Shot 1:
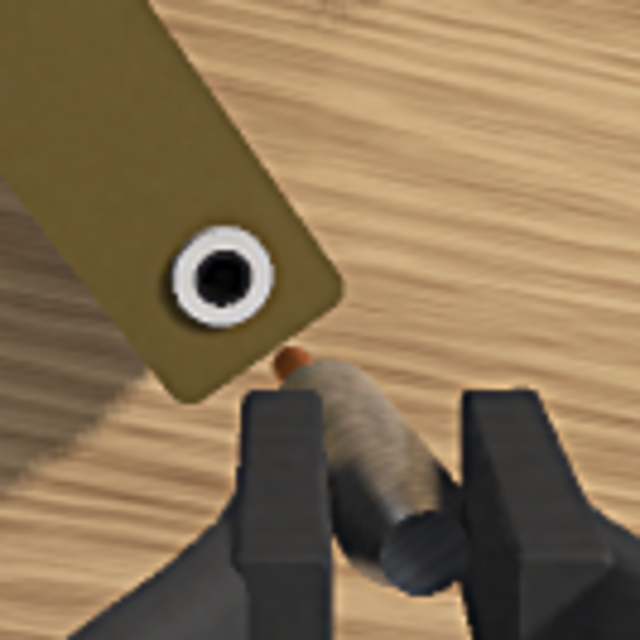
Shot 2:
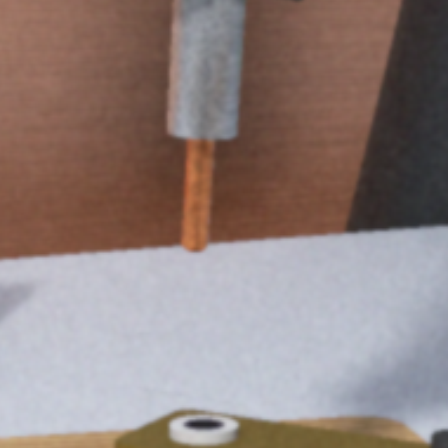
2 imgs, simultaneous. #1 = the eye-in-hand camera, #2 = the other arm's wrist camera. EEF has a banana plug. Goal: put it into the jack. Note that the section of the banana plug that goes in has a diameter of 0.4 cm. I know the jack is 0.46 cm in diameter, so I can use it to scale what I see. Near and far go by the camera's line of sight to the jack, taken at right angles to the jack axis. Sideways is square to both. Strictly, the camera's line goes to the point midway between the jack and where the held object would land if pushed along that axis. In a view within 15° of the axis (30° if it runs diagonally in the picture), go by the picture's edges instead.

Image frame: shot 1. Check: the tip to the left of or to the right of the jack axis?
right

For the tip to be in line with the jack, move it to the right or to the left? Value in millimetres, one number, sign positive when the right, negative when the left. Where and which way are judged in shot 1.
-2

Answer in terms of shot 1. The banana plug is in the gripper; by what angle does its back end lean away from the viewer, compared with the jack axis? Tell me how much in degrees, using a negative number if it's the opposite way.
-5

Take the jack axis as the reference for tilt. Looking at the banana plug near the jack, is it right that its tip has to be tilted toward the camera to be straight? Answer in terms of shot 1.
Yes
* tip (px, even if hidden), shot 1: (290, 363)
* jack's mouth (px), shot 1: (223, 278)
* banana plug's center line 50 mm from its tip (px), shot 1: (409, 532)
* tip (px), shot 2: (194, 249)
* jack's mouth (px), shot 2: (203, 424)
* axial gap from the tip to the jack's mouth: 28 mm
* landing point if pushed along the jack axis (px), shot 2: (194, 426)
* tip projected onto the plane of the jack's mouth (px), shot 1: (239, 275)
